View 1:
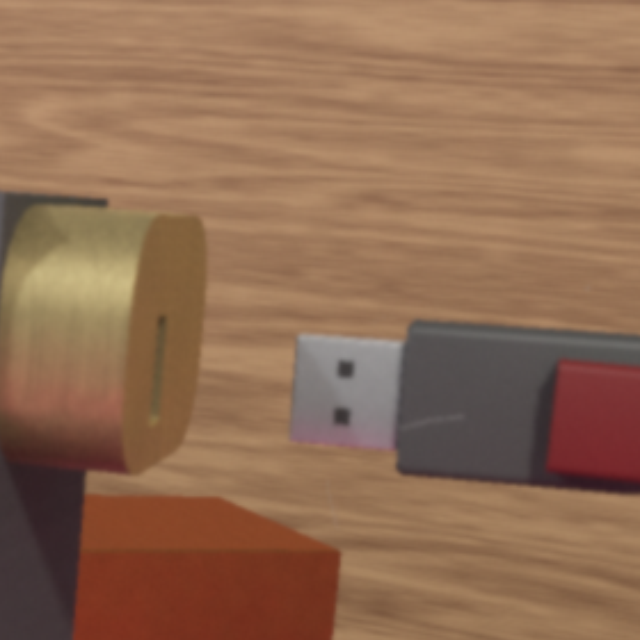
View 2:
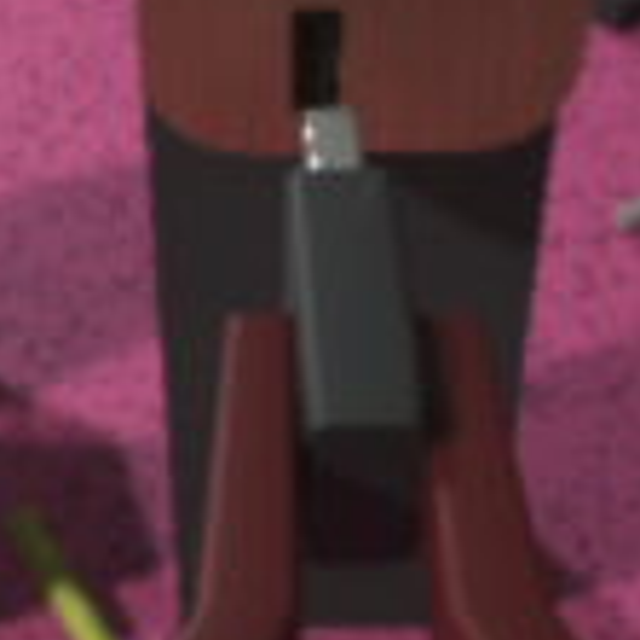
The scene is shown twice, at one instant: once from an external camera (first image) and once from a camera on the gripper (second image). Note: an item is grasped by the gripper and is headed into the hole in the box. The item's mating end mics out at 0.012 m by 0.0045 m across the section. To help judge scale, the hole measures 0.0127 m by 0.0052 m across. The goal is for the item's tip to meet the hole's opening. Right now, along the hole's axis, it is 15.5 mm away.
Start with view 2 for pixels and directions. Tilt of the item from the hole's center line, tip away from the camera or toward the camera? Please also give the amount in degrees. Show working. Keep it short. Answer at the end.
If it were straight, the item would be seen about 38° from end-on
It's seen about 37° from end-on
Its back end leans 38 - 37 = 1° toward the camera, so its tip points away from the camera
=> Away, 1°
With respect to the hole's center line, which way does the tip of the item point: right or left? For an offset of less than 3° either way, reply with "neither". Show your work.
Tip at (327, 160)
30 mm back along its center line: (352, 382)
If it were straight, that would be at (341, 388)
The difference has a component of 11.3 px right
At about 12.36 px/mm, that's 11.3 / 12.36 = 0.9 mm
Its back end leans asin(0.9 / 30) = 2° that way, so its tip points left
=> neither
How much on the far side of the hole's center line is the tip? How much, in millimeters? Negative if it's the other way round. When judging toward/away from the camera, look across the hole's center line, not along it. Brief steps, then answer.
View 2: tip at (327, 160), hole at (316, 62)
View 1: tip at (294, 387), hole at (158, 369)
Let g be the gap along the axis, d the offset away from view 2's camera, and s the offset to the right in view 2
s ≈ 0.5 mm
In view 2 it looks 9.2 mm out along the axis: 0.57 g + 0.83 d = 9.2
In view 1 it looks 15.3 mm out along the axis: 0.98 g + 0.03 d + 0.19 s = 15.3
Solving: g = 15.5 mm, d = 0.4 mm
=> 0.4
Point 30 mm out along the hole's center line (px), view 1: (425, 396)
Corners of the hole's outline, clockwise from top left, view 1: (158, 315), (167, 313), (158, 421), (149, 426)
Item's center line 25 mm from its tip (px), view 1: (524, 405)
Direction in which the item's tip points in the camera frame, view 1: [-0.97, -0.08, 0.24]
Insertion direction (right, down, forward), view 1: [-0.96, -0.11, 0.26]
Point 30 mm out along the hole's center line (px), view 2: (327, 257)
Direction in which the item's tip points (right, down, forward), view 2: [-0.03, -0.63, 0.77]
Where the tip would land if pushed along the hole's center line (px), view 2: (322, 66)
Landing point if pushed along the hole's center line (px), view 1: (159, 373)
